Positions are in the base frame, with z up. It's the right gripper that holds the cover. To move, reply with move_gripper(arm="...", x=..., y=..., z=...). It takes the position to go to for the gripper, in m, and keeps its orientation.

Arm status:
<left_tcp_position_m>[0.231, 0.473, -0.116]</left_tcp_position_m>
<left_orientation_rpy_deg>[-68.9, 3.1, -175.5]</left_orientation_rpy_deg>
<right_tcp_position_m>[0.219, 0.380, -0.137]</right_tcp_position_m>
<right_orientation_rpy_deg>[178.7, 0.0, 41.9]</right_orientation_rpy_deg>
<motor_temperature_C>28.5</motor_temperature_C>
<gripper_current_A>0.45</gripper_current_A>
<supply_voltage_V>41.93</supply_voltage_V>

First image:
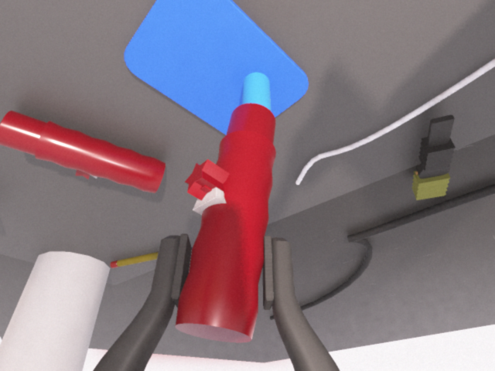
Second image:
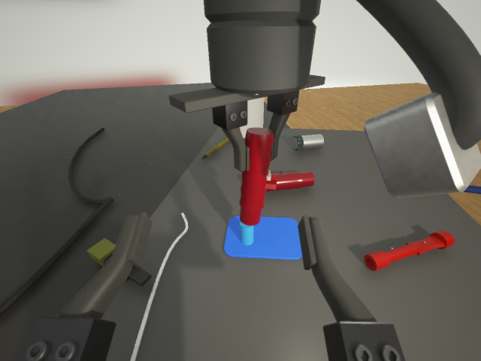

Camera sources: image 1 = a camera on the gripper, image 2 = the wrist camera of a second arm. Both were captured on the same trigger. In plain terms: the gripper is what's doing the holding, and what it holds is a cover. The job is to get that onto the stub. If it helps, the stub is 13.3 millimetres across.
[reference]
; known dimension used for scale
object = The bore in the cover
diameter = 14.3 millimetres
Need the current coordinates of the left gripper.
[0.231, 0.473, -0.116]

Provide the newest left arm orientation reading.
[-68.9, 3.1, -175.5]

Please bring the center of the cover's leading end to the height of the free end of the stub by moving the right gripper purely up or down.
move_gripper(arm="right", x=0.219, y=0.380, z=-0.143)
